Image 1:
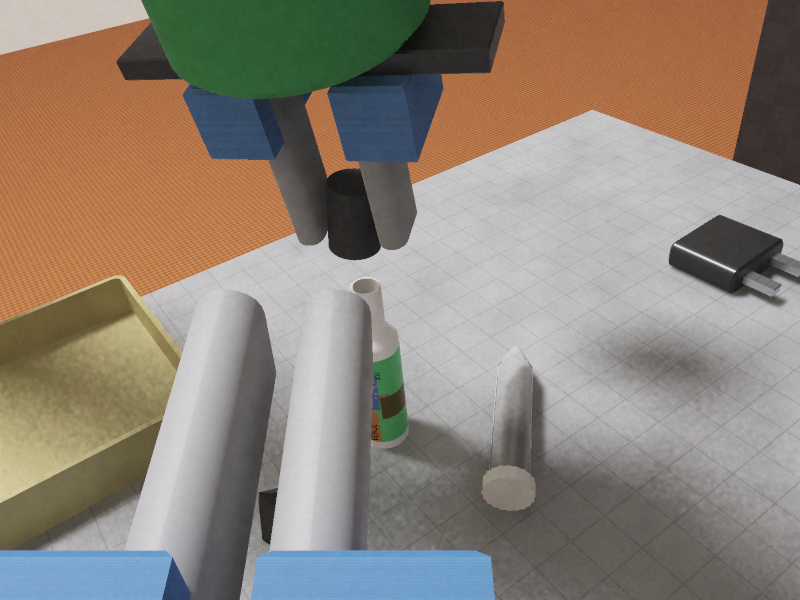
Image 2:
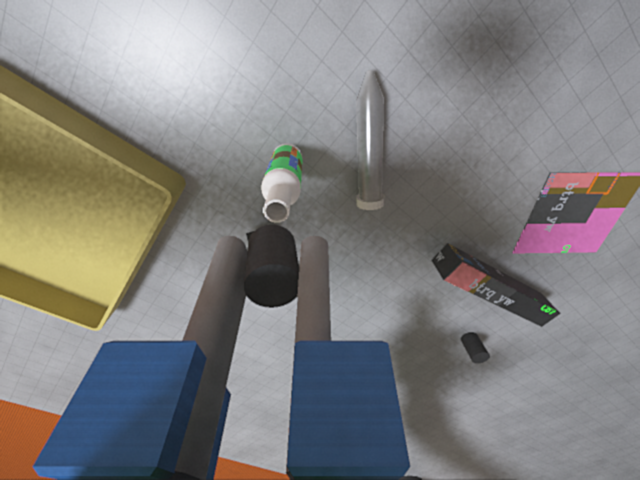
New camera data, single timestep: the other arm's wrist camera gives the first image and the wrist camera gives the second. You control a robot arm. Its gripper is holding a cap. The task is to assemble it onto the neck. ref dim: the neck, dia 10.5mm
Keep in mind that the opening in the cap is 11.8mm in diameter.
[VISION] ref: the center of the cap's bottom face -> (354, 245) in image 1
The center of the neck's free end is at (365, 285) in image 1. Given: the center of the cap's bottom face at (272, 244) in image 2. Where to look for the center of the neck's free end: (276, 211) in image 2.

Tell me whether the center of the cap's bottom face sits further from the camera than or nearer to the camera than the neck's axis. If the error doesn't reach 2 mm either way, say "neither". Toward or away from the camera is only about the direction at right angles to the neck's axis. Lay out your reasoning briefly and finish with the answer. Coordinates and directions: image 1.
Image 1: leading end at (354, 245), neck at (365, 285)
Image 2: leading end at (272, 244), neck at (276, 211)
Let g be the gap along the axis, d the offset away from image 1's camera, and s the offset to the right in image 1
s ≈ -1.4 mm
In image 1 it looks 13.1 mm out along the axis: 0.81 g + 0.58 d = 13.1
In image 2 it looks 11.8 mm out along the axis: 0.47 g - 0.7 d - 0.54 s = 11.8
Solving: g = 18.6 mm, d = -3.3 mm
Answer: nearer
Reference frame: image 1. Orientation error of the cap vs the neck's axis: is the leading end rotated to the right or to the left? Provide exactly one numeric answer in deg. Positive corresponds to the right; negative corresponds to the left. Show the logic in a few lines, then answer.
Leading end at (354, 245)
20 mm back along its center line: (354, 190)
If it were straight, that would be at (346, 189)
The difference has a component of 7.8 px to the right
At about 3.36 px/mm, that's 7.8 / 3.36 = 2.3 mm
Its rear end leans asin(2.3 / 20) = 7° that way, so its leading end points to the left
Answer: -7
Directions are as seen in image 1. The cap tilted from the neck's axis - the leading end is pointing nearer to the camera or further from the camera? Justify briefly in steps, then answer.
If it were straight, the cap would be seen about 58° from end-on
It's seen about 55° from end-on
Its rear end leans 58 - 55 = 3° nearer to the camera, so its leading end points further from the camera
Answer: further
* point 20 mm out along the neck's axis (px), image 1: (357, 235)
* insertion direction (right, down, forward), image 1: [0.08, 0.79, 0.61]
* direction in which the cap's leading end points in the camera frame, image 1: [-0.04, 0.78, 0.63]
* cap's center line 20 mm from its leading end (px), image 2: (273, 281)
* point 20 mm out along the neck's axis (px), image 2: (270, 238)
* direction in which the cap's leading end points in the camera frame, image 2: [-0.16, -0.53, 0.83]
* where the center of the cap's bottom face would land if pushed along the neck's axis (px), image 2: (277, 219)
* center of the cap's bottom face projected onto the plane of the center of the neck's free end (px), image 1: (361, 292)
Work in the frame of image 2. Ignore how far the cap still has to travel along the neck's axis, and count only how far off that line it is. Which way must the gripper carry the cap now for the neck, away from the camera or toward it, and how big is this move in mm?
Toward the camera, 3.5 mm.
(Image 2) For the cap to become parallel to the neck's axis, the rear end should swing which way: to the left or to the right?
left
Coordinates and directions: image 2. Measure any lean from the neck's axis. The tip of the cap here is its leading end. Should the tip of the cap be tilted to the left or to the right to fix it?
The tip should be tilted to the right.
